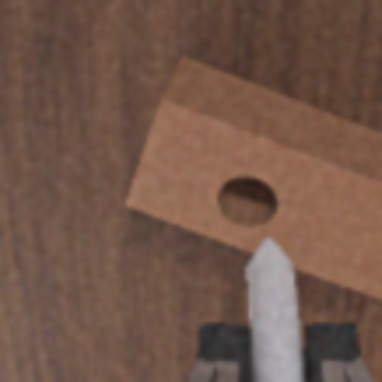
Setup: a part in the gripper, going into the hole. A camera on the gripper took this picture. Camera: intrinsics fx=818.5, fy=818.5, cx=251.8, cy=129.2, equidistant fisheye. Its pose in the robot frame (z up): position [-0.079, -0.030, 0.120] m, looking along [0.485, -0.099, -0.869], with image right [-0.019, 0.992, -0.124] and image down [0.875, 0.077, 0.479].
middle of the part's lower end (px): [268, 242]
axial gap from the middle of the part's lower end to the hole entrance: 10.5 mm
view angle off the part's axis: 40°
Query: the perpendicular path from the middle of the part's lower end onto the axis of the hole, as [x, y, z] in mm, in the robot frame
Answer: [-2.1, -5.4, 0.0]
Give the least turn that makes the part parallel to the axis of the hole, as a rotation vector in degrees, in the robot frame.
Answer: [9, -3, 0]
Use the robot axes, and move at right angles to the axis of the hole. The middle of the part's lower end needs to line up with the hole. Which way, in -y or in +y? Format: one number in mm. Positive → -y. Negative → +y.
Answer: +5.4
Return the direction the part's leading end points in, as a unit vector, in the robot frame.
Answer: [-0.05, -0.16, -0.99]
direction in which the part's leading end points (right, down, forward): [-0.03, -0.53, 0.85]
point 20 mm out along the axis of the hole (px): [233, 261]
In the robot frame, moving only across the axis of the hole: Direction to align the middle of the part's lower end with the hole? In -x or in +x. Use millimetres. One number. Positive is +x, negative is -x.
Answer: -2.1
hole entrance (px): [247, 202]
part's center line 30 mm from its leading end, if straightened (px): [248, 348]
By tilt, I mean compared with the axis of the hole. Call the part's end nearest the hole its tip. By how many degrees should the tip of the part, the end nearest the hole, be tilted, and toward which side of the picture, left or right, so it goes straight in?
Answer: 9° to the right
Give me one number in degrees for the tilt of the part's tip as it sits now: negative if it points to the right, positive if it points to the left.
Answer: +9°
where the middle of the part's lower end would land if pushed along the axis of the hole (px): [273, 212]
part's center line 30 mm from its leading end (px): [277, 356]
